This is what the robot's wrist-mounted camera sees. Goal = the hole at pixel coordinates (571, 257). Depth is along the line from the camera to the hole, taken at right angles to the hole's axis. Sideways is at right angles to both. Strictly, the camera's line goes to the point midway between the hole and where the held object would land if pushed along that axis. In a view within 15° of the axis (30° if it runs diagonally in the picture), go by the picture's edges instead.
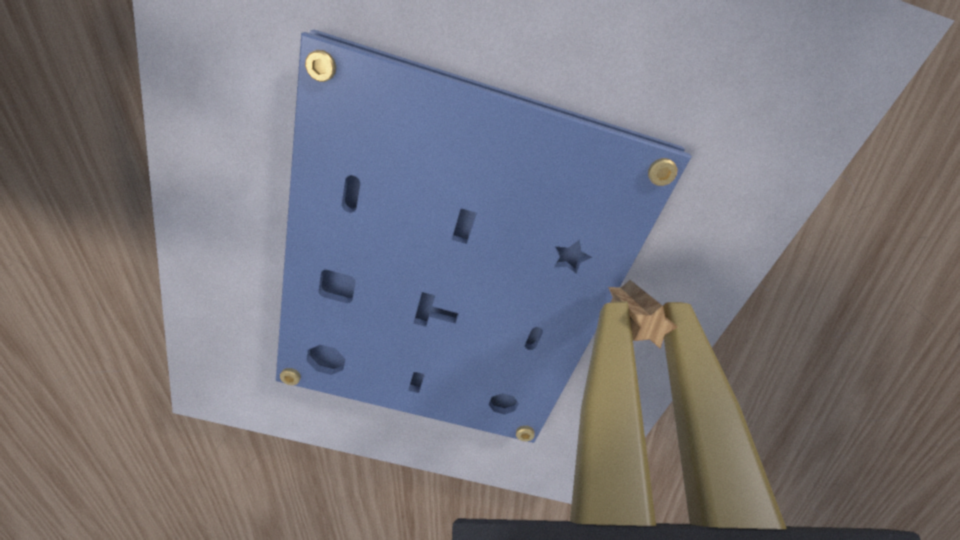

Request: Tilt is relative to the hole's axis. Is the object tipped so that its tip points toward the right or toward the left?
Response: Its tip points toward the left.
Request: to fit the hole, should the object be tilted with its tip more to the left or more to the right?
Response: right
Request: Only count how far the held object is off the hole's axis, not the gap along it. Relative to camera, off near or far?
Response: Far
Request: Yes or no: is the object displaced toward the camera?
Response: No
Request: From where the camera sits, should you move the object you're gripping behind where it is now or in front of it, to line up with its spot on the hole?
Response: In front
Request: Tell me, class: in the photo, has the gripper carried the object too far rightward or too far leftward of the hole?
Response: It has carried it too far rightward.
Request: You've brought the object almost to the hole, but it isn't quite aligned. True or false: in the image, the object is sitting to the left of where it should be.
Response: False
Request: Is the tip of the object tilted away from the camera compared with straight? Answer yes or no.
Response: yes
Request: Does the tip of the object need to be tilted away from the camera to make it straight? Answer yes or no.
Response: no
